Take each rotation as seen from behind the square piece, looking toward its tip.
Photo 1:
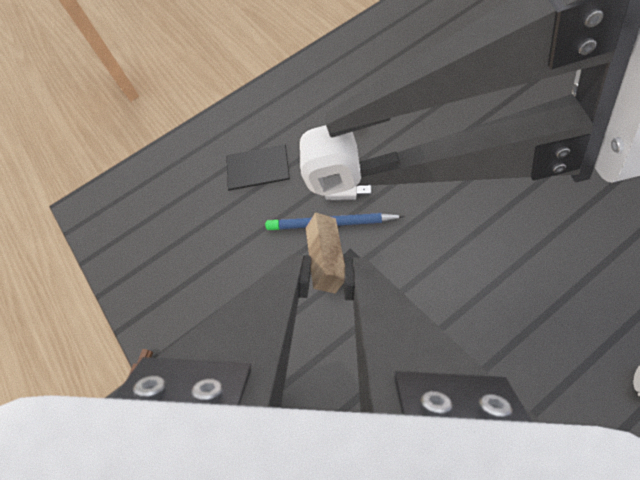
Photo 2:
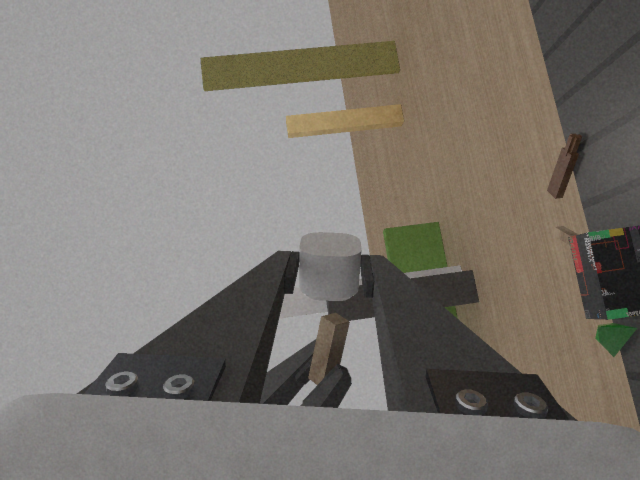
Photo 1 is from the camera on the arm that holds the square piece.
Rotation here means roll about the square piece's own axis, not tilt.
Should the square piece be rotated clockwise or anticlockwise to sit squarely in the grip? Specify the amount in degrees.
25° anticlockwise
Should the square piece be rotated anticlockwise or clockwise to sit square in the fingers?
Anticlockwise
